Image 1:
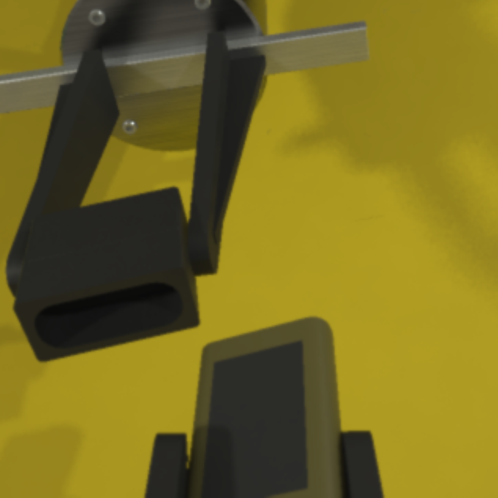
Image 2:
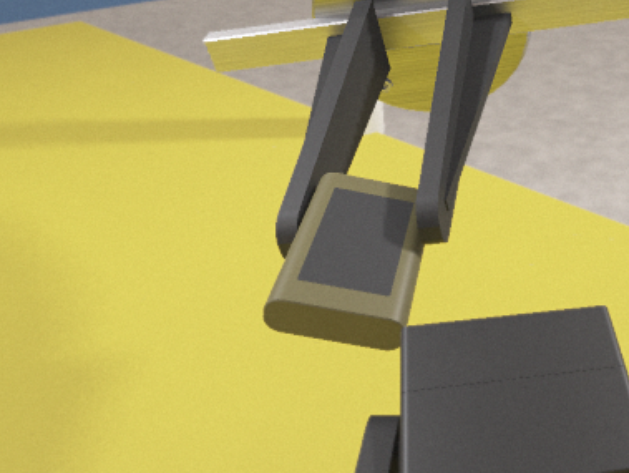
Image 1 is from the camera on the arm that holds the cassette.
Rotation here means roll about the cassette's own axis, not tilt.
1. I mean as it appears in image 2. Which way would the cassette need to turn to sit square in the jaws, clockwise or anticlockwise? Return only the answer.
anticlockwise

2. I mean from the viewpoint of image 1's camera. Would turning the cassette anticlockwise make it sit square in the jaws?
no

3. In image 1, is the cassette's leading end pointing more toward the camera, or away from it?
away

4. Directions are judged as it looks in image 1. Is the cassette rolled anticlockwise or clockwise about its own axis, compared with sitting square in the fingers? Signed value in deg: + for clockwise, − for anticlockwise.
-21.1
